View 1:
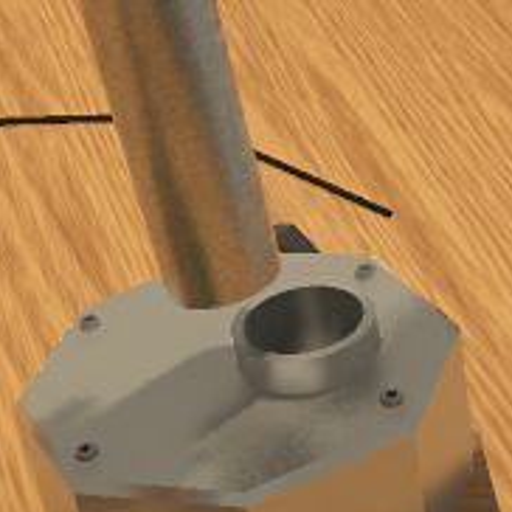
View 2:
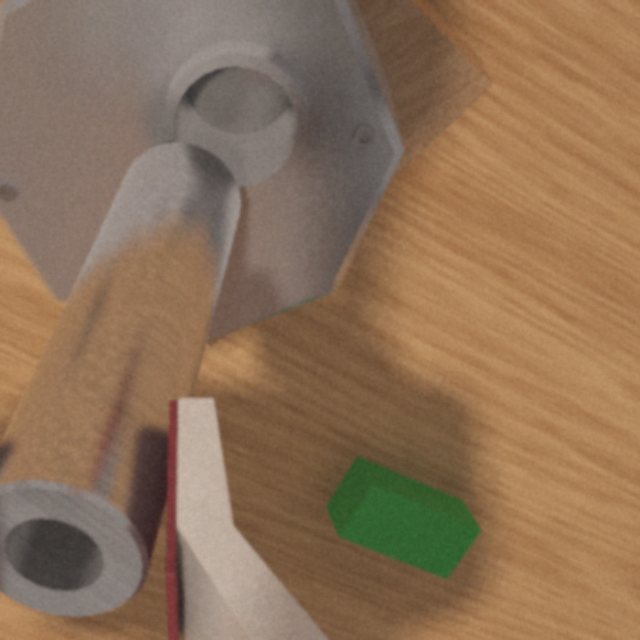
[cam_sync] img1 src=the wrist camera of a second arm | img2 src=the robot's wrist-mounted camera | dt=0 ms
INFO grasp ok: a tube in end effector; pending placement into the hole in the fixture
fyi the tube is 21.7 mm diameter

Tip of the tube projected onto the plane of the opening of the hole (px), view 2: x=185, y=175
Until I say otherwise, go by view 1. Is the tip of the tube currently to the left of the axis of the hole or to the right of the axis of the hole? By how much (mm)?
12.8 mm left
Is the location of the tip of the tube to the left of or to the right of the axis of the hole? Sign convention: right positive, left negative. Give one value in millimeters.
-12.8
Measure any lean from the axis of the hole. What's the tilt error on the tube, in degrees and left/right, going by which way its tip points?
3.6° right
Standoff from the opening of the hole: 11.0 mm
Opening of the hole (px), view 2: x=235, y=129
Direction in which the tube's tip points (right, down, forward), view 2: [0.15, -0.64, 0.76]
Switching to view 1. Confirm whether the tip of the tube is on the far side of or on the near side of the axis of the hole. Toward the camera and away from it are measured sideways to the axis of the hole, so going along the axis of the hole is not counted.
Far side
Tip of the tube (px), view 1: x=223, y=277
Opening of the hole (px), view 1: x=303, y=319
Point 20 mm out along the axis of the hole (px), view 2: x=230, y=174
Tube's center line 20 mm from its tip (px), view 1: x=195, y=175
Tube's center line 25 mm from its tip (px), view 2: x=156, y=268
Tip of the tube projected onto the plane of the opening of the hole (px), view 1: x=234, y=329
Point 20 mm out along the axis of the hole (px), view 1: x=286, y=222
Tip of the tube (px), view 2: x=181, y=200
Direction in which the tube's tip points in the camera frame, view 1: [0.25, 0.73, 0.64]
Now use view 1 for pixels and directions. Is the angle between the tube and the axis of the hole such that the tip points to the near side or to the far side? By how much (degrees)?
3.0° to the near side
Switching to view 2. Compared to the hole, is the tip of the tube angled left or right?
Right.
